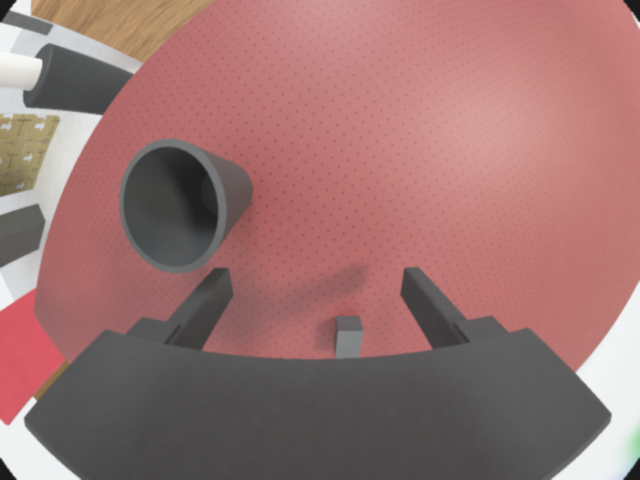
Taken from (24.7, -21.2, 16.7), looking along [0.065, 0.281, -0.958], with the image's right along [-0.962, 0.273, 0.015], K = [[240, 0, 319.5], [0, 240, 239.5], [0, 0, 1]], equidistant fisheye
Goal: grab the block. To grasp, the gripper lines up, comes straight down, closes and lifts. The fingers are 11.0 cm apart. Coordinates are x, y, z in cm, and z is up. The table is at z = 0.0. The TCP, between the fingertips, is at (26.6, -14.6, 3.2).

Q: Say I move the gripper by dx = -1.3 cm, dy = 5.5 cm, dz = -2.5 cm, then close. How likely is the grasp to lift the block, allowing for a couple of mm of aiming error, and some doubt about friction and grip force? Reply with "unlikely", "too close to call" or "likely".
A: likely
